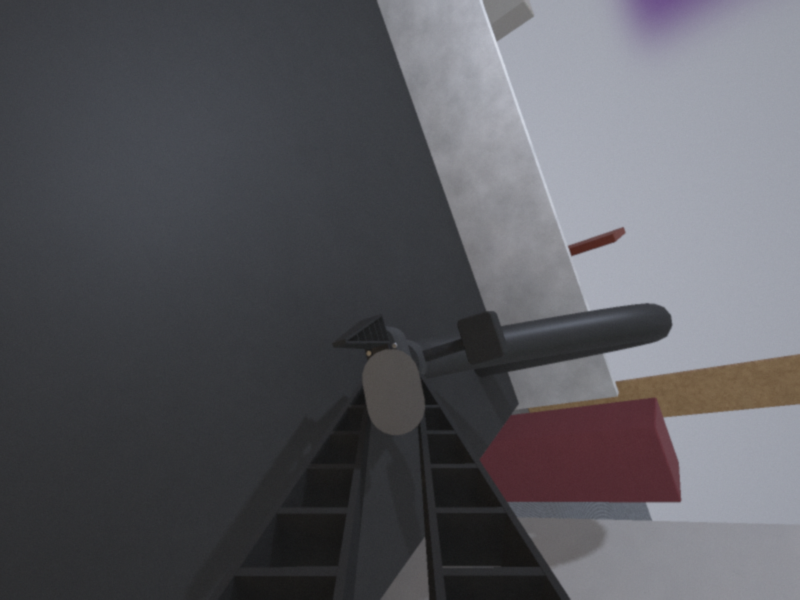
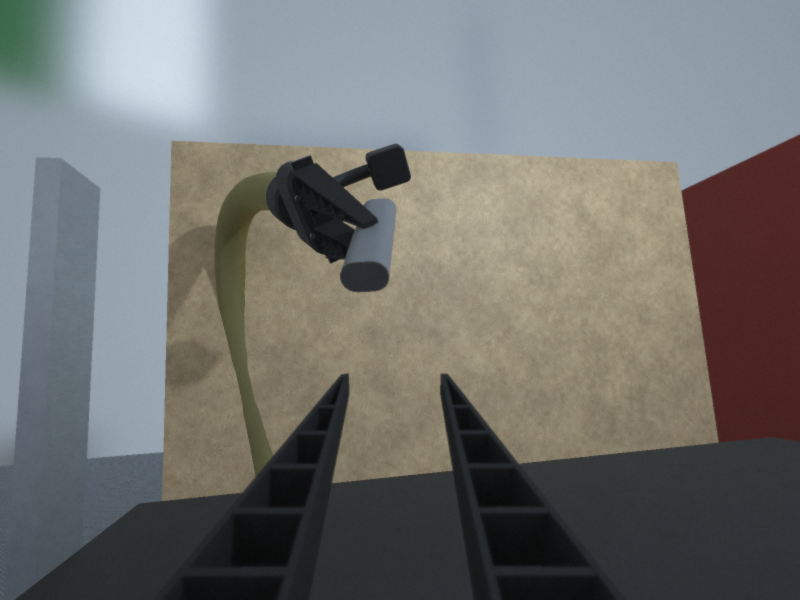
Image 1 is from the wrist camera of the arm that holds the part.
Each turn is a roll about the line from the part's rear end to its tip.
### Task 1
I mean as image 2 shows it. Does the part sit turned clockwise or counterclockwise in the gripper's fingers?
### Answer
Clockwise
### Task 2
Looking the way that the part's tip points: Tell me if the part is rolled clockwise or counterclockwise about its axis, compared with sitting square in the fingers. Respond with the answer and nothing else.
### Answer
Counterclockwise
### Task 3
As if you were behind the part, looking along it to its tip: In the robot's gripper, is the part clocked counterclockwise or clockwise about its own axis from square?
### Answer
Counterclockwise
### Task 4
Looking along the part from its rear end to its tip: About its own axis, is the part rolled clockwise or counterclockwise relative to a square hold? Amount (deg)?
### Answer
11.6° counterclockwise
